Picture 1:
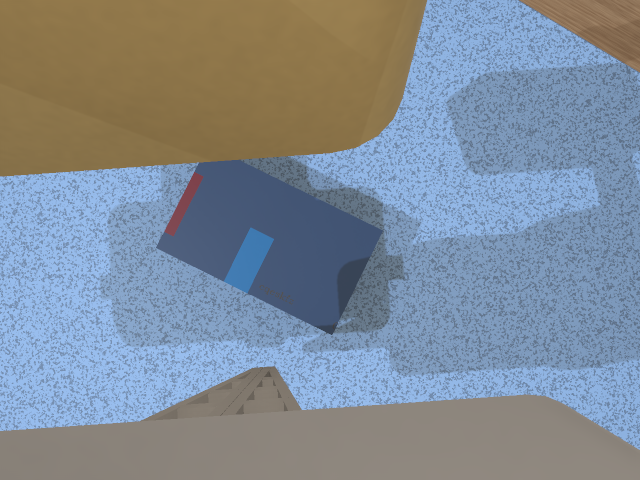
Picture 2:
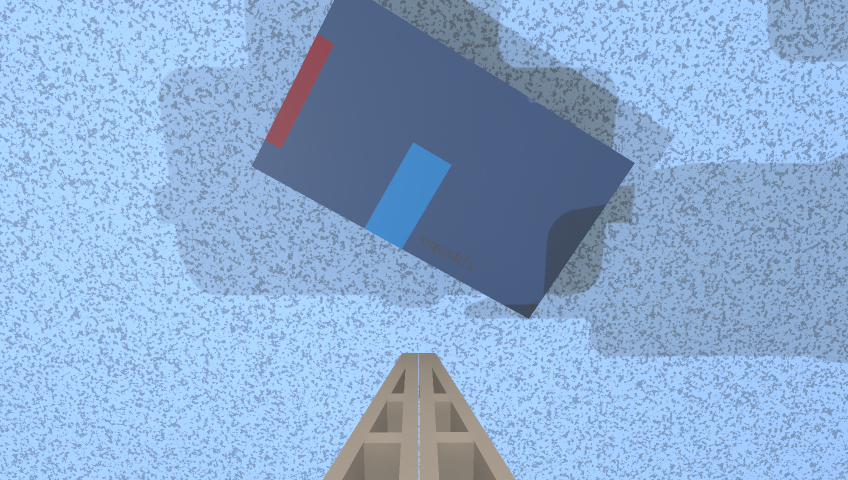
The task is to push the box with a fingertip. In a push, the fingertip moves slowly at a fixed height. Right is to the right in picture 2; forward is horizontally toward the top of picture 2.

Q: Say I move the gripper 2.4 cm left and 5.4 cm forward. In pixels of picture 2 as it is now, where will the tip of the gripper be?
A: (324, 169)

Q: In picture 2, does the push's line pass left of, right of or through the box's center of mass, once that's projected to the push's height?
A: Left of it

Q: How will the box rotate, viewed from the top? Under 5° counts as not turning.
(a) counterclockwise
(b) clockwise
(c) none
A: b

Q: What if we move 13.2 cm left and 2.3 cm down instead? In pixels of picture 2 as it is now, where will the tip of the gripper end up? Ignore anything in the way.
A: (8, 327)

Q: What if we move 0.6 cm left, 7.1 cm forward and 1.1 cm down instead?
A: (396, 100)

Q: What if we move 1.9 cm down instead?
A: (418, 331)

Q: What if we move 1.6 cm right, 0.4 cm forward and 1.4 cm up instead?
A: (481, 369)

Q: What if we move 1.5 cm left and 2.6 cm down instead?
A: (373, 321)

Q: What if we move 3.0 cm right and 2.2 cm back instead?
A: (520, 425)
